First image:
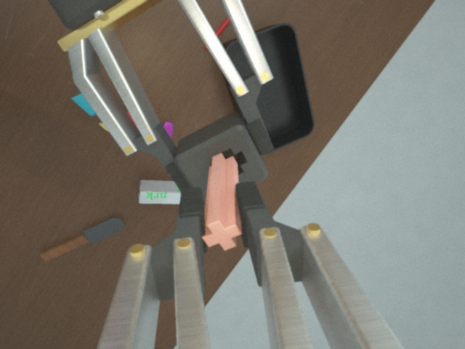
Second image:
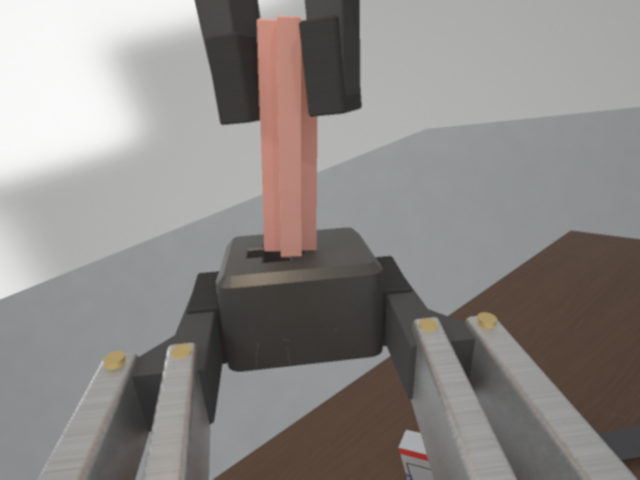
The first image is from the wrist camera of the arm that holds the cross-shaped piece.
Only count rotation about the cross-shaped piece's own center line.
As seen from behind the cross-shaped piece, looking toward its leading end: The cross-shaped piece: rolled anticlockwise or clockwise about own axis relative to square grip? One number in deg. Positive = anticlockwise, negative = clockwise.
24.2

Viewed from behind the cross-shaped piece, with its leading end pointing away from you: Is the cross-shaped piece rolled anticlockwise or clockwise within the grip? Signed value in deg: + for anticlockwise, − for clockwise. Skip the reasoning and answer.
24.2
